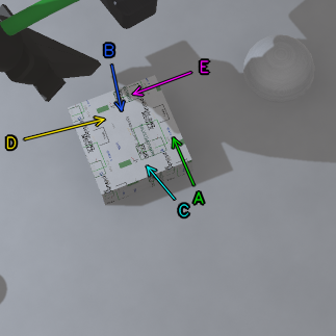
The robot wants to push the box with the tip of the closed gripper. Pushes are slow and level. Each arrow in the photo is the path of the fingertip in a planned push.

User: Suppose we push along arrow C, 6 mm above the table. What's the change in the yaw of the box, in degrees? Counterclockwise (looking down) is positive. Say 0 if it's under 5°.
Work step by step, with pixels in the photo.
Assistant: The push goes from (174, 199) to (147, 166).
In the photo, it goes mostly up.
The center of mass is at (130, 139). Projected to the push's height, it's at (131, 143).
The push's line passes through the center of mass.
Pushing up, through the center of mass, slides it with almost no turn.
Answer: 0
